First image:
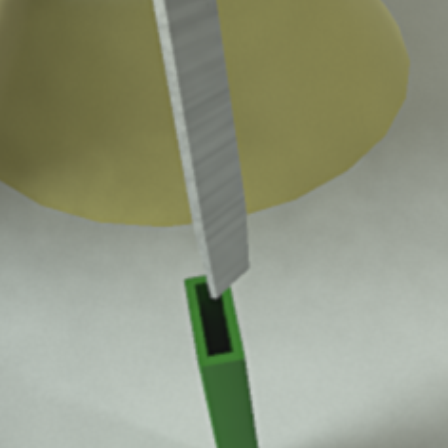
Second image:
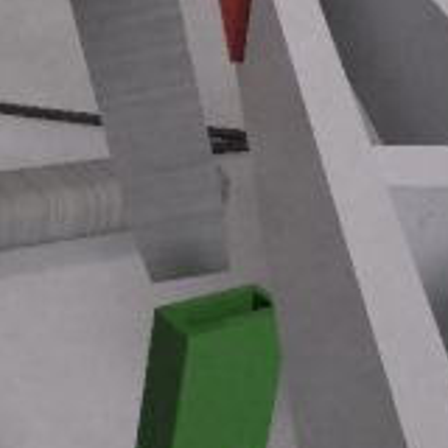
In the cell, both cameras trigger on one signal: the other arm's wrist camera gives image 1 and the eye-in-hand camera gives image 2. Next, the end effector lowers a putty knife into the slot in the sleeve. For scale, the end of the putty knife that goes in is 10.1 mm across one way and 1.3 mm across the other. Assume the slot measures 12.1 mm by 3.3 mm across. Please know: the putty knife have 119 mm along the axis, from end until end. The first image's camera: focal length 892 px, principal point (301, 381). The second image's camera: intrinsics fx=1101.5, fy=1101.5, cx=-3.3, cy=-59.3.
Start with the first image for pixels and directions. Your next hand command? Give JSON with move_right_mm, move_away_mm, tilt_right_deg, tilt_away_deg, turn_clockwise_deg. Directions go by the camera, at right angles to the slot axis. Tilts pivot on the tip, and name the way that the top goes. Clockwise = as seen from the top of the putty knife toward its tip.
{"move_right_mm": -2.9, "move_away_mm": -2.6, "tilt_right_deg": 0, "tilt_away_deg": -23, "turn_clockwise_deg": -35}
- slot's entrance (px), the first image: (213, 317)
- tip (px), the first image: (231, 282)
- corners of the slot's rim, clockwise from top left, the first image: (194, 284), (219, 279), (234, 352), (207, 357)
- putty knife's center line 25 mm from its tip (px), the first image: (198, 75)
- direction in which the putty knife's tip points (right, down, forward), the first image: [0.10, 0.85, 0.52]
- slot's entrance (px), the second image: (223, 308)
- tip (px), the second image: (190, 275)
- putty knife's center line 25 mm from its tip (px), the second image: (143, 80)
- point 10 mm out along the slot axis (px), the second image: (236, 222)
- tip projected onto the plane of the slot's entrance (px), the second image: (186, 299)
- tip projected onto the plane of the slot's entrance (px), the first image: (233, 297)
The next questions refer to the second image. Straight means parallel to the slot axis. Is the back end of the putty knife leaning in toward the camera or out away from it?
toward
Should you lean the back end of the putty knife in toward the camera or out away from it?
away
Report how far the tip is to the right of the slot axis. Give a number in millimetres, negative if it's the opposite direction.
-4
